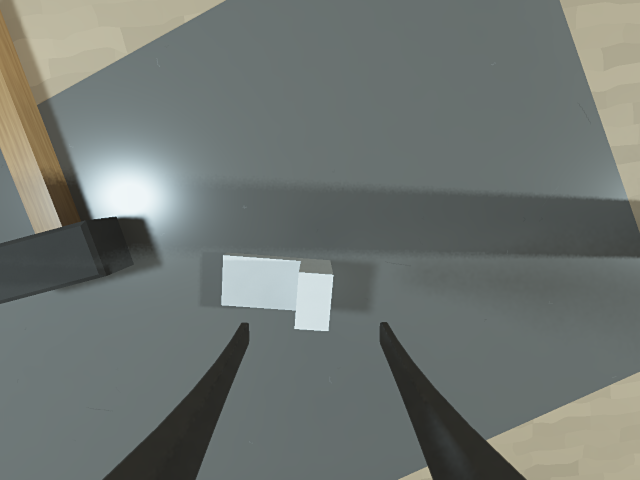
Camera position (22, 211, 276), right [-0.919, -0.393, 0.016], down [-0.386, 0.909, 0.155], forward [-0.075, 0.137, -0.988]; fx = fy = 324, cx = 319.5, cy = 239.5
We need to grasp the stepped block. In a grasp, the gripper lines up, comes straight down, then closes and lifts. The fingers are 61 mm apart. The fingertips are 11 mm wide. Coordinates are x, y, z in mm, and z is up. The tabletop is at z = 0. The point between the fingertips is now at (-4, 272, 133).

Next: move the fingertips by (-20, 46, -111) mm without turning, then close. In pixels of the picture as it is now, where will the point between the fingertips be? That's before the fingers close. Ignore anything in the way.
(315, 330)

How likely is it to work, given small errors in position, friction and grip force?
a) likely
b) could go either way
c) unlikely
c

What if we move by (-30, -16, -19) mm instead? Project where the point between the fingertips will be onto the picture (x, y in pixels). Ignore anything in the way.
(378, 311)

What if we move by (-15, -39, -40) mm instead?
(364, 251)
